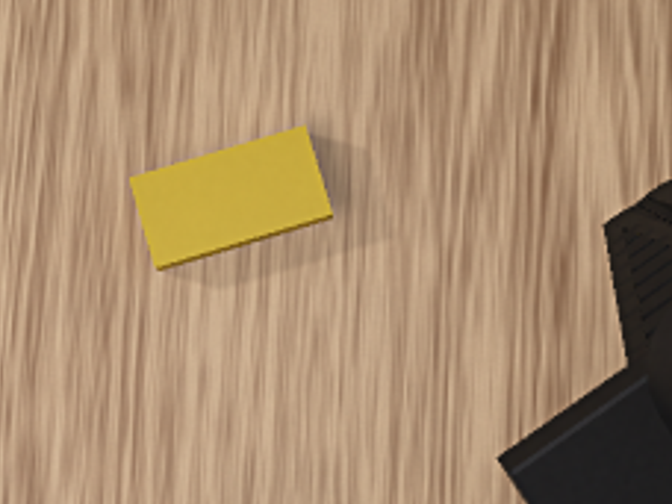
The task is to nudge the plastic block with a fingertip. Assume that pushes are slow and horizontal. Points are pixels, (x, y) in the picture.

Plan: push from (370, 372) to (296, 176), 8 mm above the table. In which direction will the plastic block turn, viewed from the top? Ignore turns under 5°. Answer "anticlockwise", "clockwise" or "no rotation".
anticlockwise
